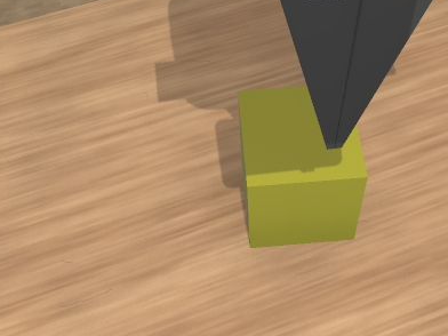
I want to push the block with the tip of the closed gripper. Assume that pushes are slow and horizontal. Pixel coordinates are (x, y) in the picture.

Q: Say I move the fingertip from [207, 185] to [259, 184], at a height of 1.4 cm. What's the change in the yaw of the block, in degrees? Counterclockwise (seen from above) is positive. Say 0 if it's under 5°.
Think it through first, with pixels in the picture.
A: In the picture, it goes mostly right.
The center of mass is at [297, 167]. Projected to the push's height, it's at [296, 183].
The push's line passes through the center of mass.
Pushing right, through the center of mass, slides it with almost no turn.
Answer: 0
